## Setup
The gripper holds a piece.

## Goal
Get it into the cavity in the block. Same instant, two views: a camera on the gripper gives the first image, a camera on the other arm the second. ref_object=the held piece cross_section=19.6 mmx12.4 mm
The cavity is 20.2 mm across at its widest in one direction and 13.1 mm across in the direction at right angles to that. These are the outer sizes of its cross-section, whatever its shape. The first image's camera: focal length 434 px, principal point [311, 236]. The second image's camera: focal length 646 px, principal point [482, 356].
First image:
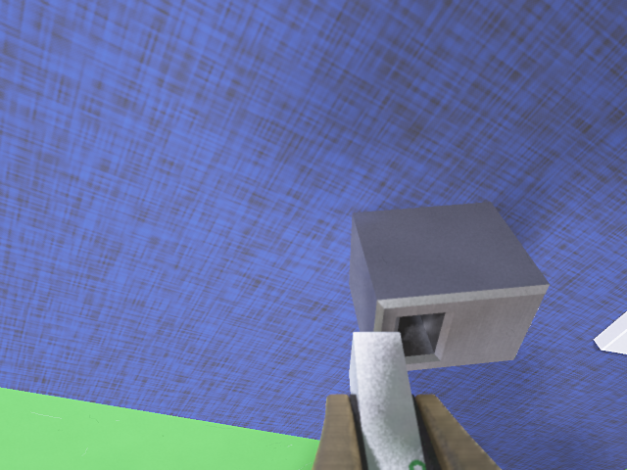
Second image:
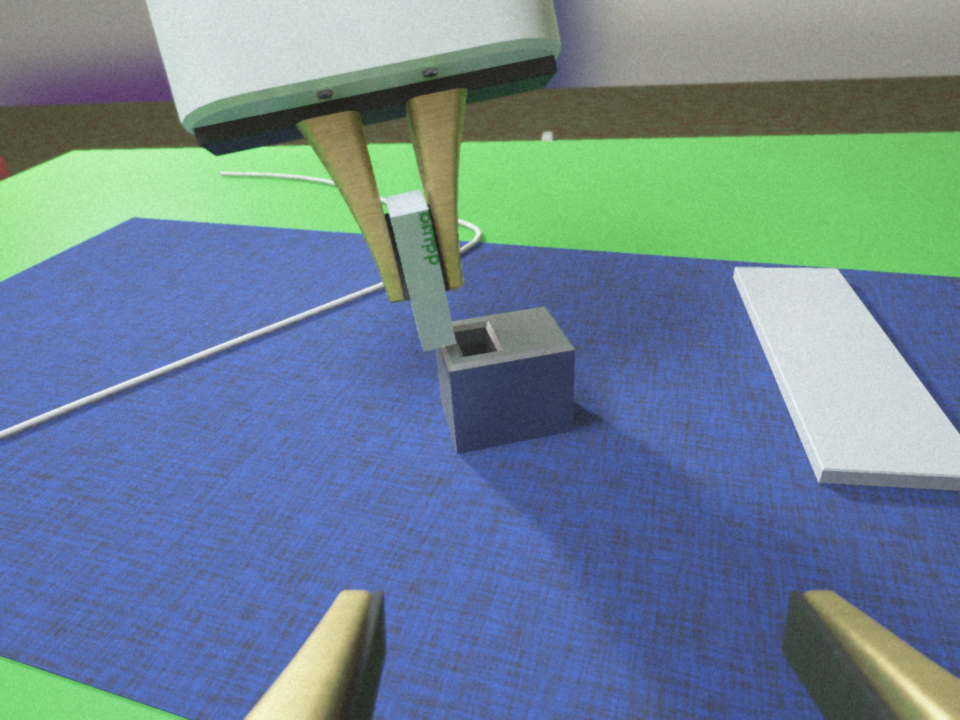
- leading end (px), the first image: [373, 352]
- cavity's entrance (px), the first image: [419, 340]
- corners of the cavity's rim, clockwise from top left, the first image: [401, 320], [447, 316], [436, 358], [394, 362]
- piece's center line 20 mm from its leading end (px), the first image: [381, 421]
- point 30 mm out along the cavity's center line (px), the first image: [456, 443]
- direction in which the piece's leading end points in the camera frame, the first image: [0.00, -0.65, 0.76]
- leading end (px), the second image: [435, 335]
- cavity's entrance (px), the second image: [474, 338]
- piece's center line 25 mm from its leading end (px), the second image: [422, 276]
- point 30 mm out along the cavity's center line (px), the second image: [469, 266]
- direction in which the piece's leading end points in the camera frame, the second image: [0.15, 0.82, 0.56]
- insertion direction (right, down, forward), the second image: [0.05, 0.84, 0.54]
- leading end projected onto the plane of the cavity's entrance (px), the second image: [436, 342]
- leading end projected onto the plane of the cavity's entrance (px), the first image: [370, 342]

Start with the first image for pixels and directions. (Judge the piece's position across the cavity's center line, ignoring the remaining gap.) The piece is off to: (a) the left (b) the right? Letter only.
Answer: a

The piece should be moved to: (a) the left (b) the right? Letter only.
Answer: b

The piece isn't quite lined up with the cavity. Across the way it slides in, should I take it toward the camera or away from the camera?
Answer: away

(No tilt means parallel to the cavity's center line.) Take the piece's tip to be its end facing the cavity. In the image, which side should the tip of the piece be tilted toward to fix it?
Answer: Left

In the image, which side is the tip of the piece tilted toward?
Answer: Right

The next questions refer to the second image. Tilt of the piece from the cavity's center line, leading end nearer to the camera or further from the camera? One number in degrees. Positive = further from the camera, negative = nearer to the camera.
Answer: +1

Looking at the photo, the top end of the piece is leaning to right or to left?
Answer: left

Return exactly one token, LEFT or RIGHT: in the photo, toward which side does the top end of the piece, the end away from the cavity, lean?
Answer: LEFT

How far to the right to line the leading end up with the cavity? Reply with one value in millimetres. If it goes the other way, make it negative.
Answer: +14.7
